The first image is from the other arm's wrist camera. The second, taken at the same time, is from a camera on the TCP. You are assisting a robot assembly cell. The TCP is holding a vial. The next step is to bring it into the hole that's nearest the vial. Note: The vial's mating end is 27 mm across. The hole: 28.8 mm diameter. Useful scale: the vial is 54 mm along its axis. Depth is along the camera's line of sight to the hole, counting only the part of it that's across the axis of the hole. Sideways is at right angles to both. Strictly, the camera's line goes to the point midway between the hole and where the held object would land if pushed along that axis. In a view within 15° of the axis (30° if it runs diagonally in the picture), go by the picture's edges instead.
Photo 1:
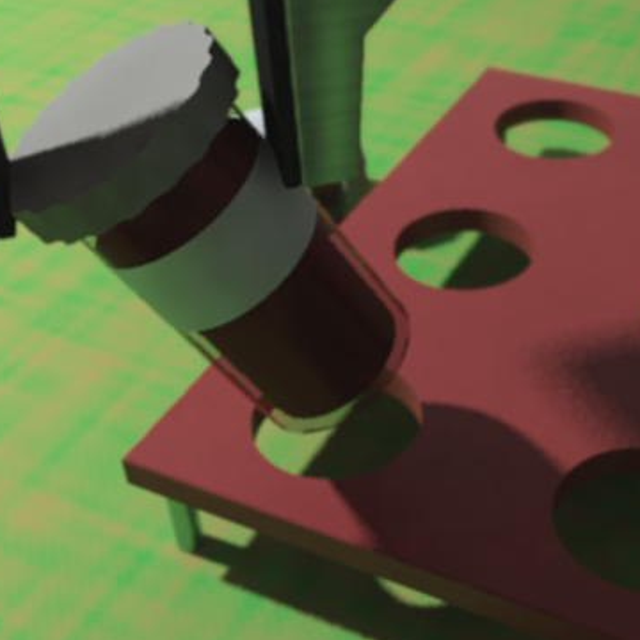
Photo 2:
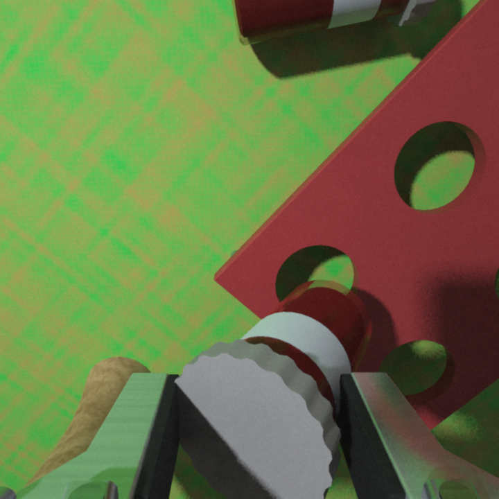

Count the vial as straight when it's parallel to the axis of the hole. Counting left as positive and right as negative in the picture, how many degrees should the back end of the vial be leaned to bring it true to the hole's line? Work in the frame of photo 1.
-29°

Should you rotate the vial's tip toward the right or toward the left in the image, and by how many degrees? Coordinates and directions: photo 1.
Toward the left, 29°

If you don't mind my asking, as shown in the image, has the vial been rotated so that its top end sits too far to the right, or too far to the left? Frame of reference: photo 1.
Its top end sits 29° too far to the left.

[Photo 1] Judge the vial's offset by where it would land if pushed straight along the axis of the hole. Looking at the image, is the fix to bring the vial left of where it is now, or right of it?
The fix is to bring it left.

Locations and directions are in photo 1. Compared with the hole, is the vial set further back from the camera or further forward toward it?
Further forward

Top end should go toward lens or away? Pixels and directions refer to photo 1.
away

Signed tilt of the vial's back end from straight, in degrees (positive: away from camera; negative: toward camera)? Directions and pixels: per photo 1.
-3°

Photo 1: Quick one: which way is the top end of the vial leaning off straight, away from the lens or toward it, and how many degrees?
Toward the lens, 3°
